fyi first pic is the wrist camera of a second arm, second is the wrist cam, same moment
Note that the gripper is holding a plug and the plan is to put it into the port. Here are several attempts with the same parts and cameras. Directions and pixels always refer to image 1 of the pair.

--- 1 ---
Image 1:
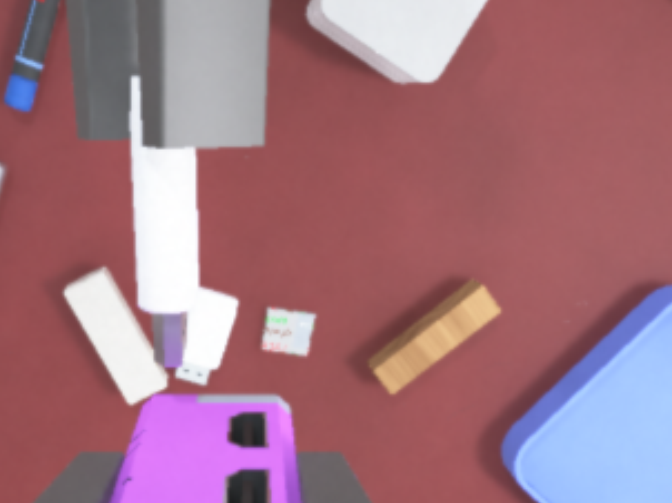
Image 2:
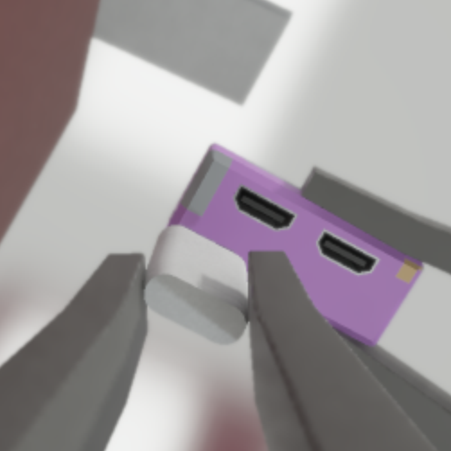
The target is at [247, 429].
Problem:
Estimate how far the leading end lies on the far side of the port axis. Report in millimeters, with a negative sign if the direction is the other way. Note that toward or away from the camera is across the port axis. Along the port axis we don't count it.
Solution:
10.0
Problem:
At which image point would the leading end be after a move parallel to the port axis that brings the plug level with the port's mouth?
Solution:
[173, 408]
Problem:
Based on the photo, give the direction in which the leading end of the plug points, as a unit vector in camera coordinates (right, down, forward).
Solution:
[0.00, 0.94, 0.34]

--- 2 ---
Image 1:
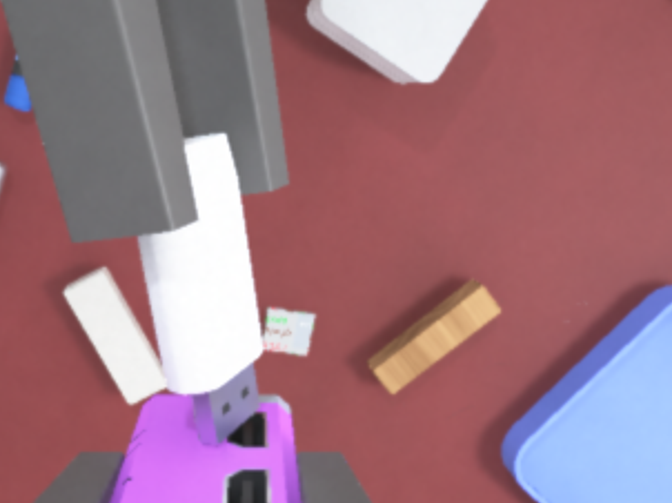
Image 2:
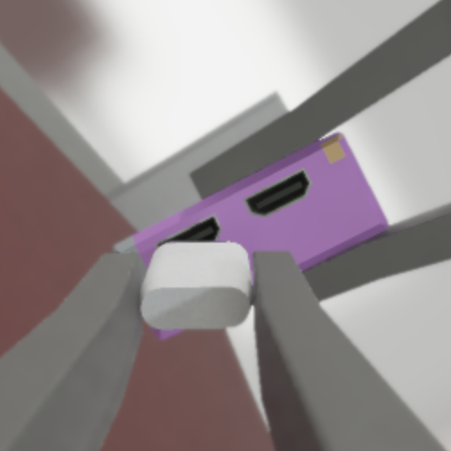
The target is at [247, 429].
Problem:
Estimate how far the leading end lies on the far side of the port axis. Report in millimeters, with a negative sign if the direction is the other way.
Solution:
-1.3
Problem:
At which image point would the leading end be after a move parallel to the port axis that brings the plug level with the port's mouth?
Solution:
[227, 432]
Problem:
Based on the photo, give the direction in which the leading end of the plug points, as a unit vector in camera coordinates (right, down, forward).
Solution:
[0.15, 0.92, 0.36]

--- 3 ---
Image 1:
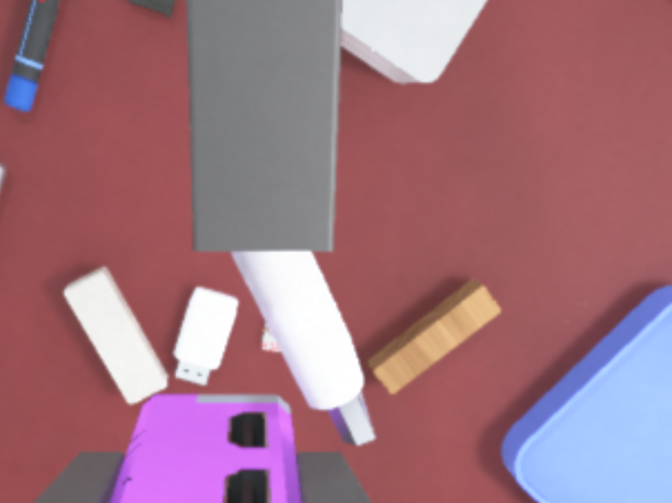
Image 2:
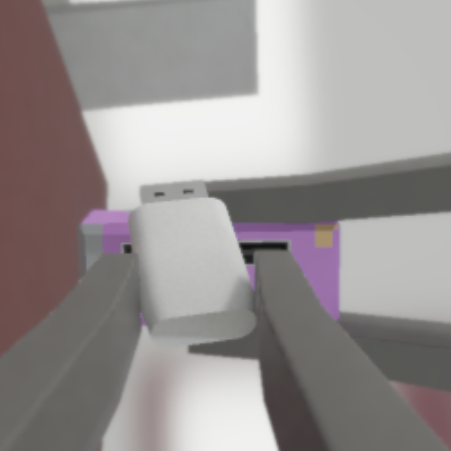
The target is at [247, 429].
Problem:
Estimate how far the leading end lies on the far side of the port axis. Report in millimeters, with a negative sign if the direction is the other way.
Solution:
-3.3
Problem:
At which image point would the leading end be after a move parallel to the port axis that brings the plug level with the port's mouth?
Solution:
[353, 439]
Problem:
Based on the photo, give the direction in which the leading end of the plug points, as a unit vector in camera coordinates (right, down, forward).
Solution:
[0.42, 0.77, 0.48]

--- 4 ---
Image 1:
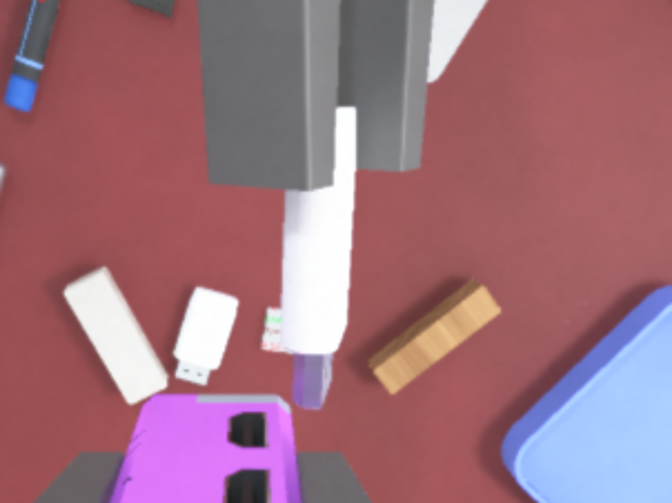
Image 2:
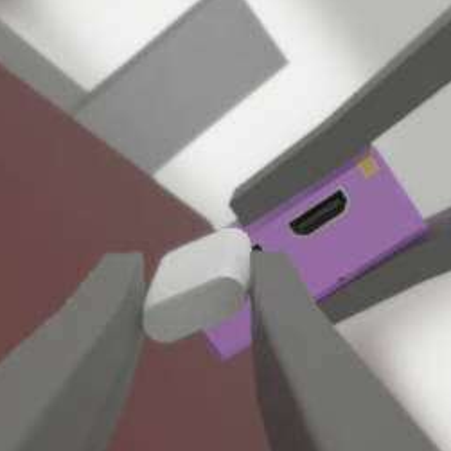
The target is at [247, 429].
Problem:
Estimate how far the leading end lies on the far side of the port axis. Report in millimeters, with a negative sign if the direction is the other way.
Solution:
2.1
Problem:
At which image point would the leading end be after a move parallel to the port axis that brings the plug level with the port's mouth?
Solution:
[310, 425]
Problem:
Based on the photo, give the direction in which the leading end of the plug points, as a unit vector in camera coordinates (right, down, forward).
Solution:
[-0.02, 0.94, 0.34]

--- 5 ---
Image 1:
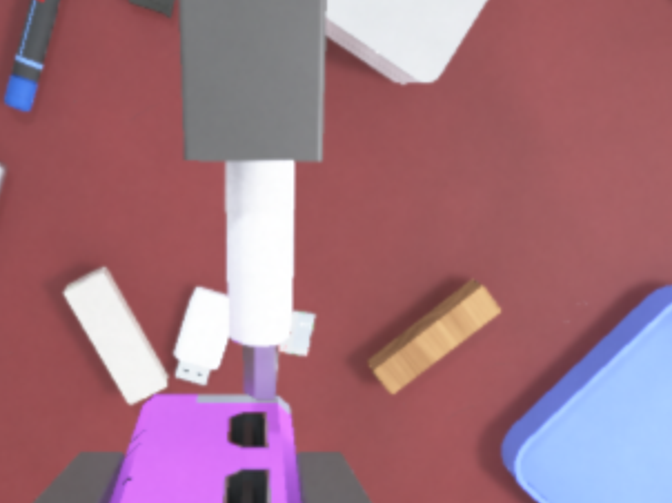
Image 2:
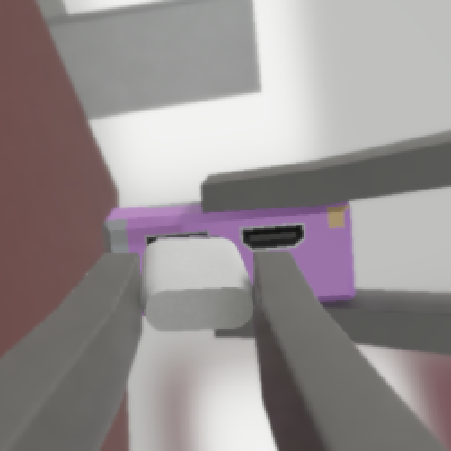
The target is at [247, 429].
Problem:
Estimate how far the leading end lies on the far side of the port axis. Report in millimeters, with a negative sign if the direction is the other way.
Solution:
-3.2
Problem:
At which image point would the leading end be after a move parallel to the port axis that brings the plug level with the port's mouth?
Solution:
[261, 437]
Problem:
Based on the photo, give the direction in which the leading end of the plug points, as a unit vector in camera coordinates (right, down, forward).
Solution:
[0.00, 0.90, 0.43]

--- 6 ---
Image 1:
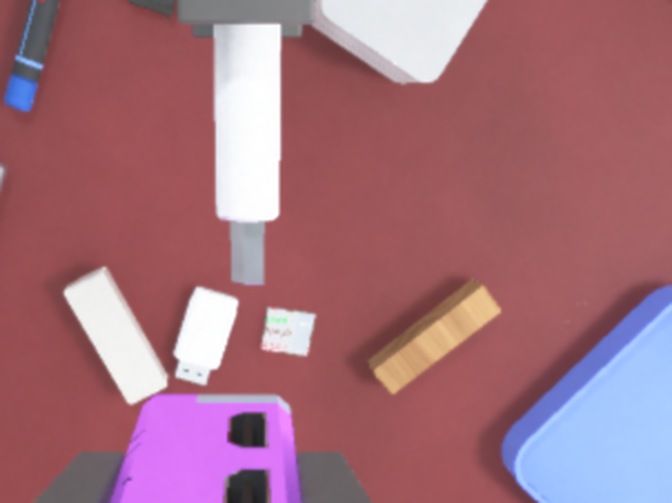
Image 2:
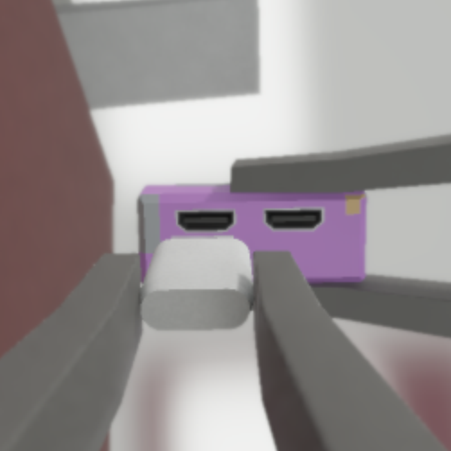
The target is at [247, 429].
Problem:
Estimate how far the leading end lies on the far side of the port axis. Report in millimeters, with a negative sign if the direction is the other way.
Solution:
0.0
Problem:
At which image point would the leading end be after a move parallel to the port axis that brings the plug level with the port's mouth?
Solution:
[247, 429]
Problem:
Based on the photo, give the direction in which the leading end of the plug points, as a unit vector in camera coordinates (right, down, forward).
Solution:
[0.00, 0.94, 0.34]
